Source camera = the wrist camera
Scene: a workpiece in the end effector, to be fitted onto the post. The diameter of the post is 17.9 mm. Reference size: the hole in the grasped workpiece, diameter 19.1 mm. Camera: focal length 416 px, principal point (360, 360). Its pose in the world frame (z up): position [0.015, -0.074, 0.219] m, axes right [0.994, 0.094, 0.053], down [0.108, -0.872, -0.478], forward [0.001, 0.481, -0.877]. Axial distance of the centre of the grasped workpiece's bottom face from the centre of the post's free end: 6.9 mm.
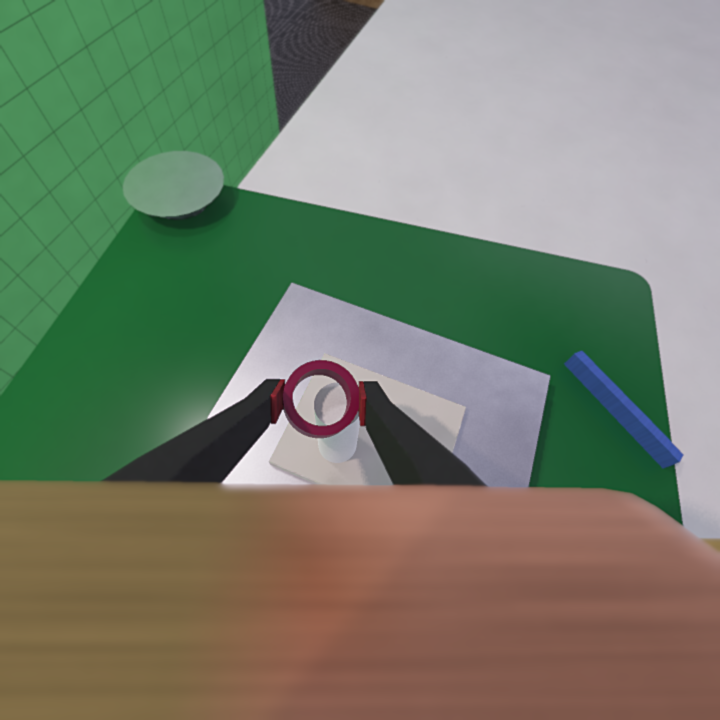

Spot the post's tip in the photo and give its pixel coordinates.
(338, 404)
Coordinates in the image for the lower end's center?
(319, 401)
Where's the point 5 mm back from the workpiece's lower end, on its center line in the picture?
(321, 398)
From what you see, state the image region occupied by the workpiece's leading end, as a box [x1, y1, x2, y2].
[282, 366, 355, 438]
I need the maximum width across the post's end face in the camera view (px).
49
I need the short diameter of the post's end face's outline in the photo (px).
45
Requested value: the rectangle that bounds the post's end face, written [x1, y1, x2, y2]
[313, 382, 362, 427]
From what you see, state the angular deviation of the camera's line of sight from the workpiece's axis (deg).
13
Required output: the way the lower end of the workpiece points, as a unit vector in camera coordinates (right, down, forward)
[-0.20, 0.29, 0.94]
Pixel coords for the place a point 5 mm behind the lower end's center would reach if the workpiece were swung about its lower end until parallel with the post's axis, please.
(319, 395)
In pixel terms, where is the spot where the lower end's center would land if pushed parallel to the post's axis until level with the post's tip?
(320, 409)
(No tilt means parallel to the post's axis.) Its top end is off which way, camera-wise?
Toward the camera.
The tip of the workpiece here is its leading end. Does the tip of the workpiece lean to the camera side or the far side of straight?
It leans to the far side, by 12°.
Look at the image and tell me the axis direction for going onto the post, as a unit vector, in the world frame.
[0.00, 0.00, -1.00]
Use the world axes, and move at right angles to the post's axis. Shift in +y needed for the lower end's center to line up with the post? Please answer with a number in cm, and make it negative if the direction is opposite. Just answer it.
0.3
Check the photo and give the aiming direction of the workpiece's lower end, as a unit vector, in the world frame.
[-0.17, 0.18, -0.97]
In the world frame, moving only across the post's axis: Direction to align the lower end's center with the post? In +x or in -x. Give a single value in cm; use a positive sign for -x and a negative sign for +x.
-0.6
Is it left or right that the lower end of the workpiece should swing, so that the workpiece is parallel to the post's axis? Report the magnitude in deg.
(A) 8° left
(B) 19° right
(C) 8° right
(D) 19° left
C
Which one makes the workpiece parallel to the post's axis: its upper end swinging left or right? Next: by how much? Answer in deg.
8° left
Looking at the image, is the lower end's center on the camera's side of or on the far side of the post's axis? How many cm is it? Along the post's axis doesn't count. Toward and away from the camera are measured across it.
0.2 cm to the camera's side
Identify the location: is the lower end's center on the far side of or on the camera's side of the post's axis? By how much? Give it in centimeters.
0.2 cm to the camera's side
